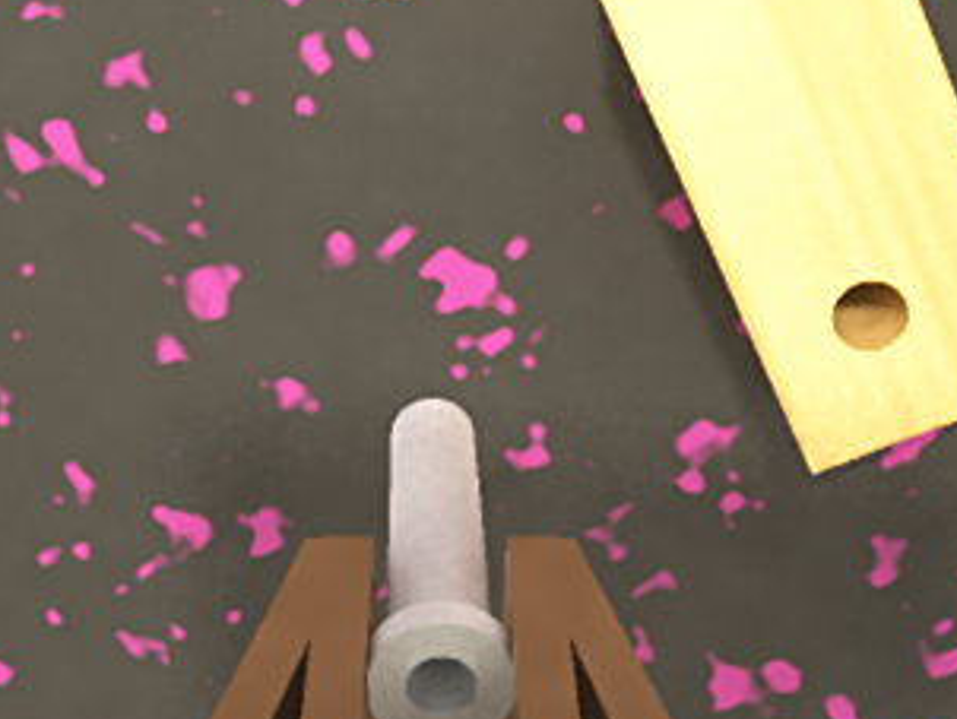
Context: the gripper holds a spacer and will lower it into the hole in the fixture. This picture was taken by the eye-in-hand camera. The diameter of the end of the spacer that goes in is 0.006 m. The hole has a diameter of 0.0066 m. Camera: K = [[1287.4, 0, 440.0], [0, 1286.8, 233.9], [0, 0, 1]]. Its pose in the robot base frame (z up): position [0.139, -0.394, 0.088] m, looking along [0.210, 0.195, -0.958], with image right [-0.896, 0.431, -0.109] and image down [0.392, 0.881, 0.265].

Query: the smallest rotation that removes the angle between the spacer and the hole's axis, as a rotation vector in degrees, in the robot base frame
[7, 5, 0]

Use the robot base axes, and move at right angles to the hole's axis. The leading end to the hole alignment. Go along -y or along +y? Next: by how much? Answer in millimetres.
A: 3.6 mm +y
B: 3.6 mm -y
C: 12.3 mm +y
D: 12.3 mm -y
C

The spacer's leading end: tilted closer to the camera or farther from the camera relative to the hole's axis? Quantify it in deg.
6 degrees closer

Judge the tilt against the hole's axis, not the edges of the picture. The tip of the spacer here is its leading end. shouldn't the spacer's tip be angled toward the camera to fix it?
no

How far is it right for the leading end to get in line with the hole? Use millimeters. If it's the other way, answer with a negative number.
35.4

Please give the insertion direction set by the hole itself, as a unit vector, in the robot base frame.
[0.00, 0.00, -1.00]

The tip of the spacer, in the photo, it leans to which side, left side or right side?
left

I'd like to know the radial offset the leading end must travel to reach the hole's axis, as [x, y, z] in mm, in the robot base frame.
[-33.4, 12.3, 0.0]
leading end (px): [432, 435]
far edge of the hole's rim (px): [874, 351]
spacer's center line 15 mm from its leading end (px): [436, 550]
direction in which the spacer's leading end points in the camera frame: [-0.02, -0.33, 0.94]
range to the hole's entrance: 11.7 cm
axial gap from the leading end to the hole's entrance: 20.9 mm
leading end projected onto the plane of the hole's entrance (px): [459, 338]
